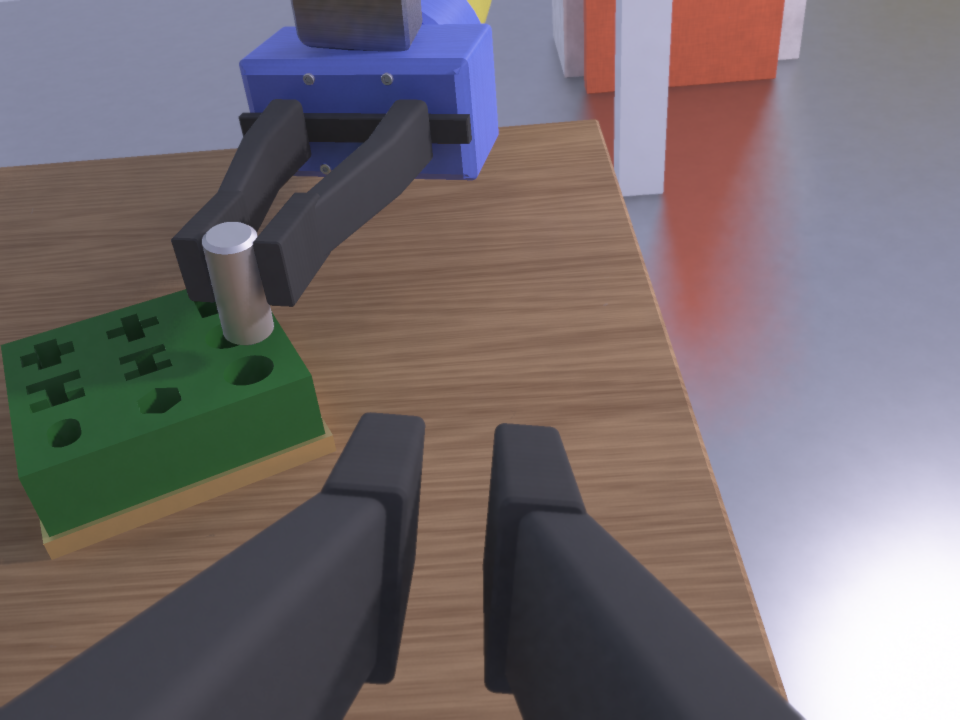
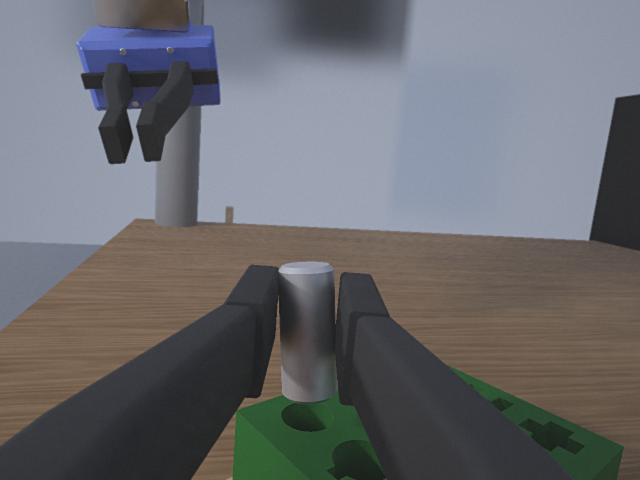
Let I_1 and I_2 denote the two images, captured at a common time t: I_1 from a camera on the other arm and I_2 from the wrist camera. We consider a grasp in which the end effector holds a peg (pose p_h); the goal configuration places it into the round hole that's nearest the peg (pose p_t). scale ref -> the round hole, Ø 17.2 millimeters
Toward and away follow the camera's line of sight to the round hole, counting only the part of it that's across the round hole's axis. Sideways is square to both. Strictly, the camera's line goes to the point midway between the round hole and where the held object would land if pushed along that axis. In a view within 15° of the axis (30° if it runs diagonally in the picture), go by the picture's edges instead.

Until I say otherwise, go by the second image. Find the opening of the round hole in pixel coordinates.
x=307, y=415
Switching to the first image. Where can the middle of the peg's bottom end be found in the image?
x=249, y=331
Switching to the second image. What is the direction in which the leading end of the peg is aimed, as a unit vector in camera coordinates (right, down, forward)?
[0.03, 1.00, 0.08]
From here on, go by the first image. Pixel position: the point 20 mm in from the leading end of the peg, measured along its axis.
x=239, y=285
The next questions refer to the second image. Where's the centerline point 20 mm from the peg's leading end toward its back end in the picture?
x=307, y=330
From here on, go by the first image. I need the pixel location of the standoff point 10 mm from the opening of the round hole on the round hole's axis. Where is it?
x=241, y=346
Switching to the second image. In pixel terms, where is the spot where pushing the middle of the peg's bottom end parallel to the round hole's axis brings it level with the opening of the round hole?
x=307, y=428
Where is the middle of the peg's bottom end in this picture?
x=309, y=394
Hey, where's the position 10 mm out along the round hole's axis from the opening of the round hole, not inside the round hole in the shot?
x=310, y=387
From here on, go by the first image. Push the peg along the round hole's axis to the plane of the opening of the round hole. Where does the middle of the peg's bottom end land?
x=256, y=358
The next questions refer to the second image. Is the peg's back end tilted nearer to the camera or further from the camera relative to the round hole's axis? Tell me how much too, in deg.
5° further
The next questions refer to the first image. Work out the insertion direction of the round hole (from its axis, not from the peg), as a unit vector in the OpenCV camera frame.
[0.08, 0.80, 0.59]
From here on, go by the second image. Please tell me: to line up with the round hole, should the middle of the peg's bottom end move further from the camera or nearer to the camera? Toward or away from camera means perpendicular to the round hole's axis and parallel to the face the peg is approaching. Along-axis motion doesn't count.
Further
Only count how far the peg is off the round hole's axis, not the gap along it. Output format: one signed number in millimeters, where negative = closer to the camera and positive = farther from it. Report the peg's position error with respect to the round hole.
-7
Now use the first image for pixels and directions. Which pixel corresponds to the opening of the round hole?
x=248, y=370
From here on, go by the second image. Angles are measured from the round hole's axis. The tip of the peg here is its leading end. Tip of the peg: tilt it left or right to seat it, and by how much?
Left by 6°
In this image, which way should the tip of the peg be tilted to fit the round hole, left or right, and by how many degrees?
Left, 6 degrees
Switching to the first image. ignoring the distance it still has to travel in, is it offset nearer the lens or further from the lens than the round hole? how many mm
further from the lens, 6 mm
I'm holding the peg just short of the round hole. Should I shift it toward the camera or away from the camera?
I should shift it toward the camera.
